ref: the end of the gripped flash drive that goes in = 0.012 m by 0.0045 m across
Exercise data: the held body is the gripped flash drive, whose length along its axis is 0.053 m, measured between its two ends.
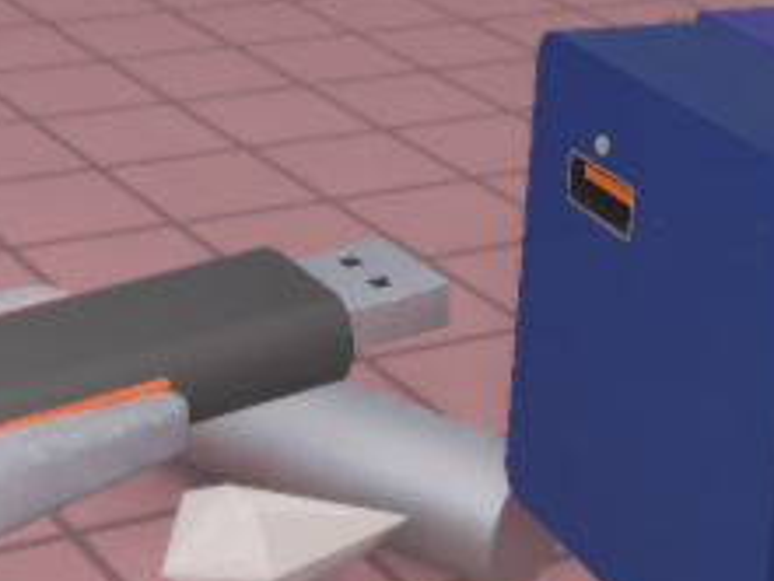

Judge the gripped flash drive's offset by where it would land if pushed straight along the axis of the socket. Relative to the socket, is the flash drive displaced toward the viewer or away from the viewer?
Toward the viewer
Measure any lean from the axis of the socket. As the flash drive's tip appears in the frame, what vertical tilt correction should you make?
Tip tilted down
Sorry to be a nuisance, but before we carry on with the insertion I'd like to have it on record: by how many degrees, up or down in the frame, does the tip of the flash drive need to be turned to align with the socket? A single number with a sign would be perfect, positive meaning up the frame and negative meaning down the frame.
-8.0°
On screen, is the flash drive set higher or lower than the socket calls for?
lower
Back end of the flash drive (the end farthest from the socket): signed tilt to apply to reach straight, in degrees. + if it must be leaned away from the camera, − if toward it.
4.6°
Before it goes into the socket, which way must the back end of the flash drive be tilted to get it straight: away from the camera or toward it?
The back end must be tilted 4.6° away from the camera.
